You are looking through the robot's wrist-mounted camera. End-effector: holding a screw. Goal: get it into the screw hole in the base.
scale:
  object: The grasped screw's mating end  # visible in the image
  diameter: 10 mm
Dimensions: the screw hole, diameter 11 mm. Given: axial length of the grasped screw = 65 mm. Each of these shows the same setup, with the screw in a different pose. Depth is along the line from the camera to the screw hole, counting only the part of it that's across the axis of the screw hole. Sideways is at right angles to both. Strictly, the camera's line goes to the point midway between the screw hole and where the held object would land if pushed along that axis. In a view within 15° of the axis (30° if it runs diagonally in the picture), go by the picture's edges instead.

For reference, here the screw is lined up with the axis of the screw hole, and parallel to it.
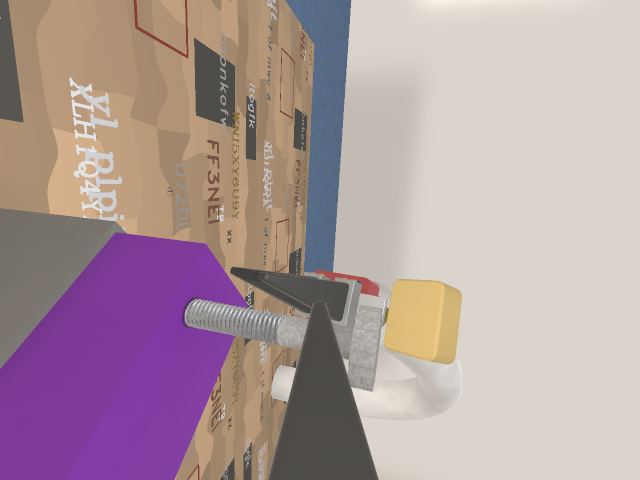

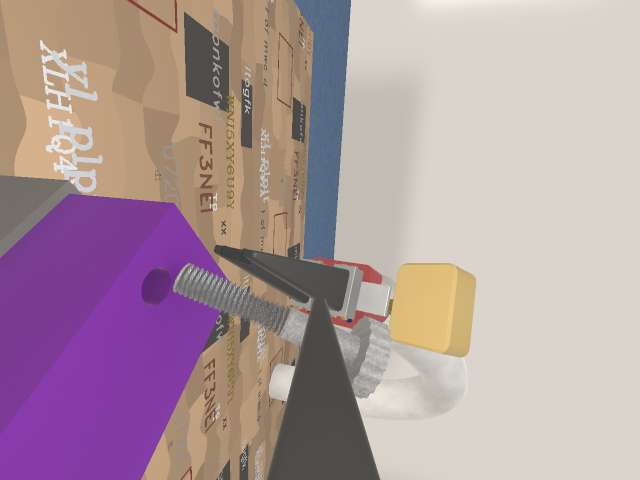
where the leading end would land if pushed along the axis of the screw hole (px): [172, 275]

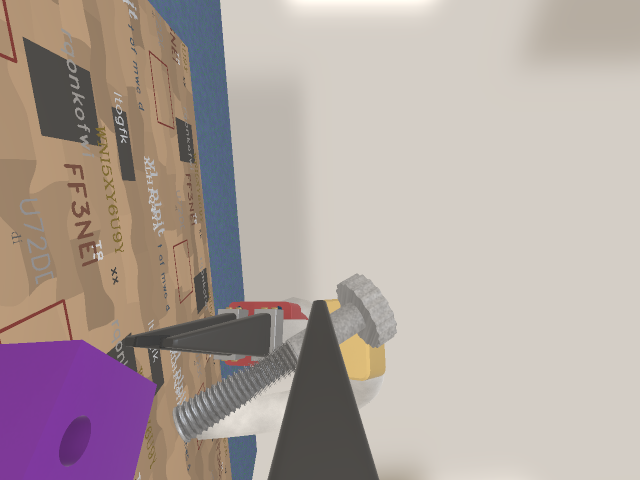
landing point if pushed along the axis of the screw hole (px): [81, 431]

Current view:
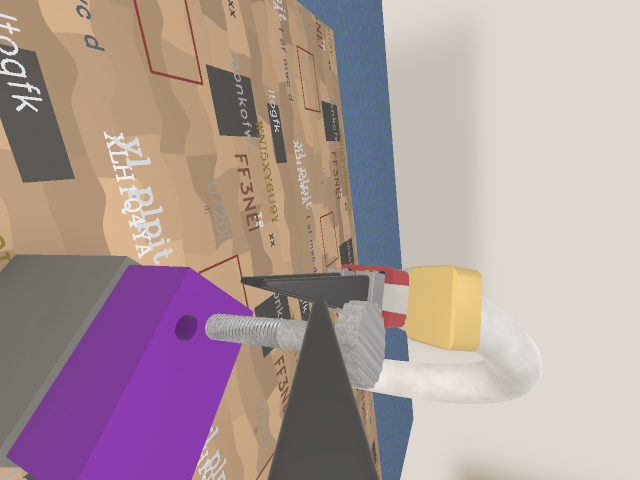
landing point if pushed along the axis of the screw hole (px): [189, 322]

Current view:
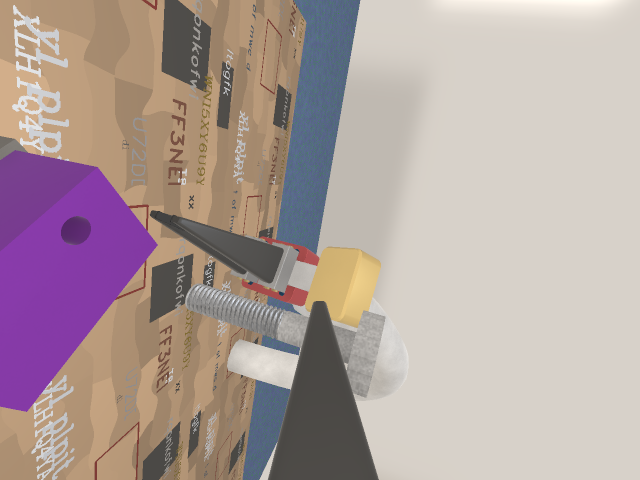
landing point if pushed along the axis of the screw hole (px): [84, 264]

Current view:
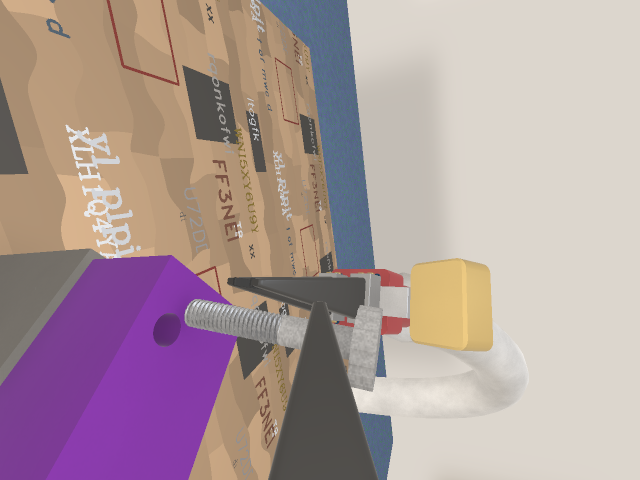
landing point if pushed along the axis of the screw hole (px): [187, 312]

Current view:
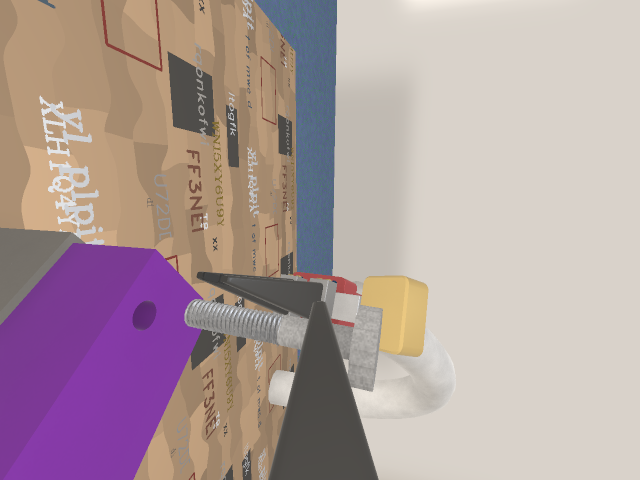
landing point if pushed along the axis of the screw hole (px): [146, 306]

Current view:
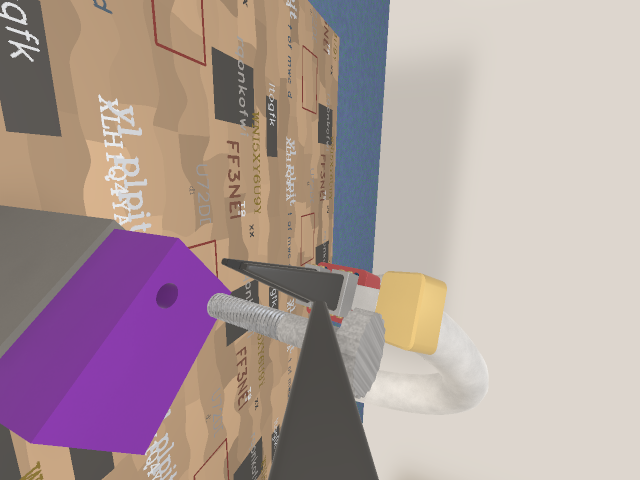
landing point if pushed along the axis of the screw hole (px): [170, 293]
